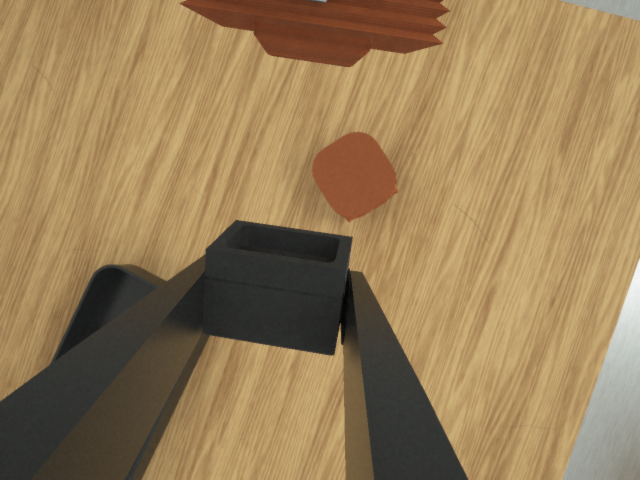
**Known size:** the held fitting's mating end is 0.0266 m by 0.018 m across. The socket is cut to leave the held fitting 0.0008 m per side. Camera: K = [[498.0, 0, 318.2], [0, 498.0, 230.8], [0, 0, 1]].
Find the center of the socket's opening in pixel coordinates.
[285, 242]

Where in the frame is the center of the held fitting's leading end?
[310, 60]

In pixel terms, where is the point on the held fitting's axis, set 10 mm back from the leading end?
[315, 16]

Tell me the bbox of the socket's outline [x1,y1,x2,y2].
[222, 224, 340, 263]

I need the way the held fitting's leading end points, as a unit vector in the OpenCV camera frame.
[-0.14, 0.95, 0.29]

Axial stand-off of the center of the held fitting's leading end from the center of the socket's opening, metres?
0.046 m

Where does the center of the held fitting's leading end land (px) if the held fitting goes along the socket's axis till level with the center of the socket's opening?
[292, 239]

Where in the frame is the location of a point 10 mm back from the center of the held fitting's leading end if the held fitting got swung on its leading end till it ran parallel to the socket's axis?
[314, 16]

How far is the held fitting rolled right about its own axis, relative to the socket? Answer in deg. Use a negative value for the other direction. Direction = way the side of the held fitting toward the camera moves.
+7

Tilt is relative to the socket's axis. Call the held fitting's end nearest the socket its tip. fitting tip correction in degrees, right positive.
2

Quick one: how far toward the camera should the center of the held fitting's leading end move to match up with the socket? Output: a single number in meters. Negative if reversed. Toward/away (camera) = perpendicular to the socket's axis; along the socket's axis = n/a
+0.003

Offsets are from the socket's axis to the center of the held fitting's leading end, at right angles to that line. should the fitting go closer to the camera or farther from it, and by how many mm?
closer to the camera, 3 mm

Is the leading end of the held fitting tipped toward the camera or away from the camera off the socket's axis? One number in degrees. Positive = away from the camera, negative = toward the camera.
-1
